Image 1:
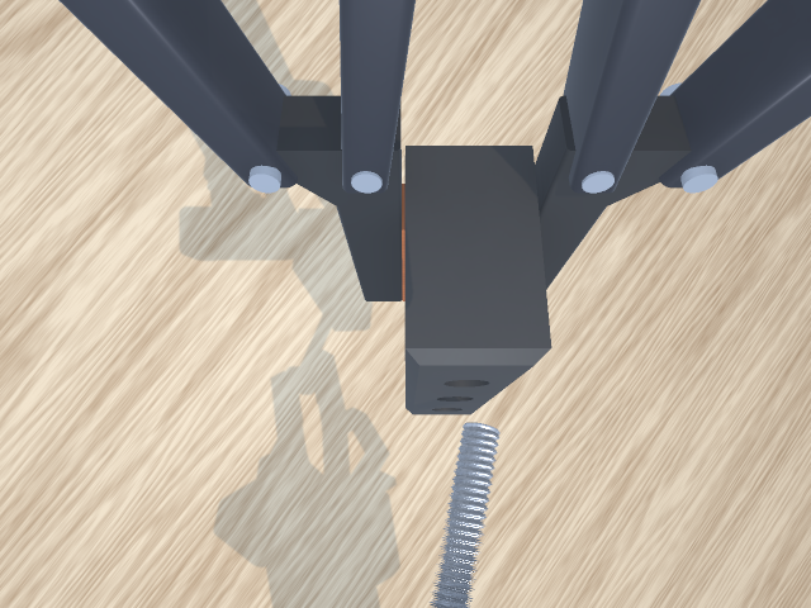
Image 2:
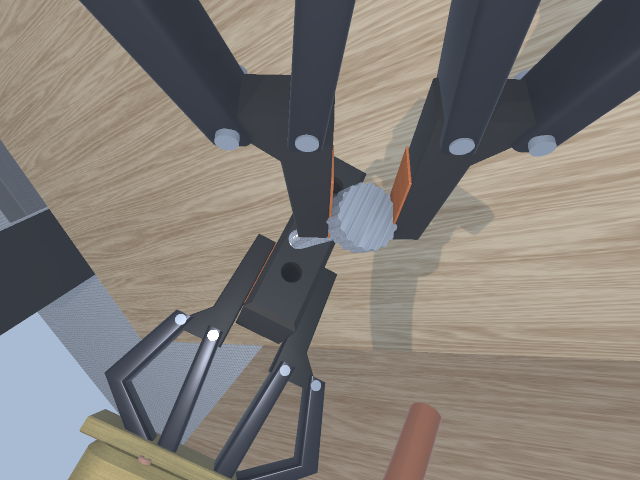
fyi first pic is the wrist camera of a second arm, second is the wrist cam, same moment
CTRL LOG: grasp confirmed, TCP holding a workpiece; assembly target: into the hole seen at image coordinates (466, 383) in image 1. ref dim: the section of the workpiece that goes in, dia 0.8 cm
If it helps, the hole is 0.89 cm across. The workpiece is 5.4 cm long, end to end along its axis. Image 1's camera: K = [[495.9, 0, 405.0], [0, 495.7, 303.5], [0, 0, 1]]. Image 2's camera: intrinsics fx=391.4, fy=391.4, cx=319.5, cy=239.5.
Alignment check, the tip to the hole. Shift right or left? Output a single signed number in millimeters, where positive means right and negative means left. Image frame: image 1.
-3
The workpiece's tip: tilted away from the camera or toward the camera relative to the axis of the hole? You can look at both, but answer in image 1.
away
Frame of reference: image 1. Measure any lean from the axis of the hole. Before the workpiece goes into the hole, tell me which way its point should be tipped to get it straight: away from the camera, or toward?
Toward
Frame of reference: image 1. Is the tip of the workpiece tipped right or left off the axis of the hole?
right
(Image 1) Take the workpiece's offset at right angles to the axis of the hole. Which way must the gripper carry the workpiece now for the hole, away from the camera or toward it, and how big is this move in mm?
Toward the camera, 11 mm.
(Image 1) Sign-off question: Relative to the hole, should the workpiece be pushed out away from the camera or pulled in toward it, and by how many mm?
In toward the camera, 11 mm
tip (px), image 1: (481, 428)
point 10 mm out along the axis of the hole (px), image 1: (468, 437)
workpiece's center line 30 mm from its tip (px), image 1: (453, 588)
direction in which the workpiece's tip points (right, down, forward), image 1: [0.24, -0.87, 0.44]
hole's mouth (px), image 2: (291, 272)
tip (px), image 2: (297, 239)
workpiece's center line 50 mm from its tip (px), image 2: (361, 218)
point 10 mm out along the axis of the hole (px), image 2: (297, 264)
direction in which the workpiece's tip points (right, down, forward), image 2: [-0.41, 0.12, 0.90]
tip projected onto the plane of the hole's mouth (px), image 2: (293, 246)
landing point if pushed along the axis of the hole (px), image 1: (479, 391)
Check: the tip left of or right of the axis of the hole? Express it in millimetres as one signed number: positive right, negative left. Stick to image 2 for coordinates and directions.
0
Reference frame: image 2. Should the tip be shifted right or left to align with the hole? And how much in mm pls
0 mm
